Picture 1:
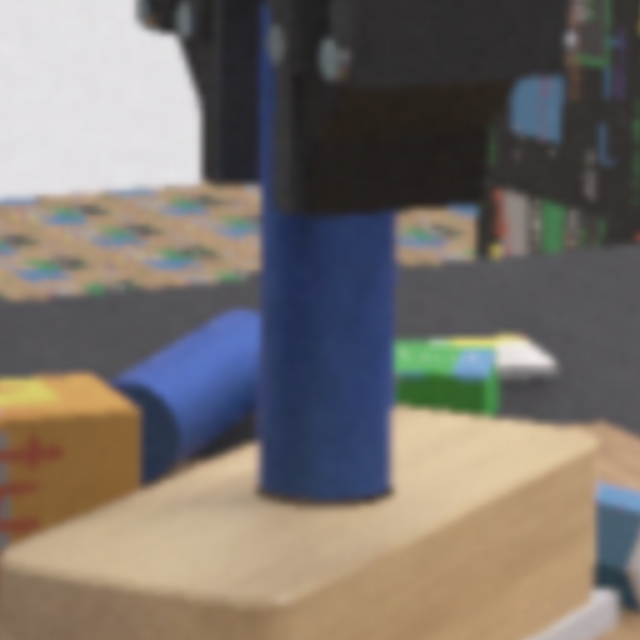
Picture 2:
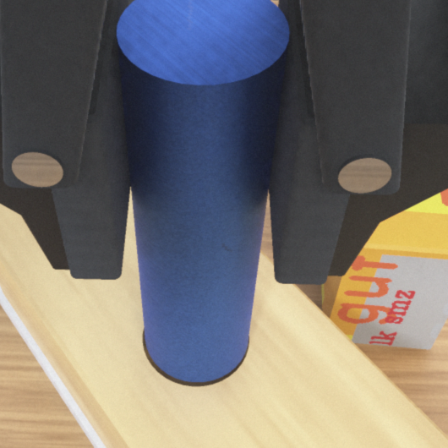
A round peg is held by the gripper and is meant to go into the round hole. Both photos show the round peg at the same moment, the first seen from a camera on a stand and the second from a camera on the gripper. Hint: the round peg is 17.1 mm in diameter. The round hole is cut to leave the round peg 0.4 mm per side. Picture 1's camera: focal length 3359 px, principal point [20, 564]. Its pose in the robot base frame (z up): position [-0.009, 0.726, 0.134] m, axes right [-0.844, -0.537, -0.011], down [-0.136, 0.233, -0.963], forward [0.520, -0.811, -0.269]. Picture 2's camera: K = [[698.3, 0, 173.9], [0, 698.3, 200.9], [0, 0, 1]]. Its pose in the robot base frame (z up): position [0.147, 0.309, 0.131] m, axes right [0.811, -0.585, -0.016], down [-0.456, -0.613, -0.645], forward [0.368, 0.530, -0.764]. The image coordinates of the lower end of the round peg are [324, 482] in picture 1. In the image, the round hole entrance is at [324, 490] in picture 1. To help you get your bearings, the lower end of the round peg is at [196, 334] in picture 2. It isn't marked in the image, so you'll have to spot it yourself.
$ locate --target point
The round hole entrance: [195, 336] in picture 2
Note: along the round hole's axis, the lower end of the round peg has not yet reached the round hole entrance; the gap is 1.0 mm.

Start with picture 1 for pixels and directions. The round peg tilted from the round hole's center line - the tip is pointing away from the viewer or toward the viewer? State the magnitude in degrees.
0 deg
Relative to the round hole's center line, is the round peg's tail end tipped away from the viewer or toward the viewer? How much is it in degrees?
0 deg
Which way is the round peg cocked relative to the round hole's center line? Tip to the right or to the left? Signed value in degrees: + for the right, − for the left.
0
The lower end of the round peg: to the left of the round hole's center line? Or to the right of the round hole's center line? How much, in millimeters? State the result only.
0 mm
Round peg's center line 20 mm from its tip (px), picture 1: [327, 328]
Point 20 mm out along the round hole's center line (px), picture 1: [326, 336]
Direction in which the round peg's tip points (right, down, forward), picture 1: [0.01, 0.96, 0.27]
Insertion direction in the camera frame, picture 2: [0.02, 0.65, 0.76]
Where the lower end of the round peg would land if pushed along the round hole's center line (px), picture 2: [196, 337]
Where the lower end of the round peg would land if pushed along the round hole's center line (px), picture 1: [324, 490]
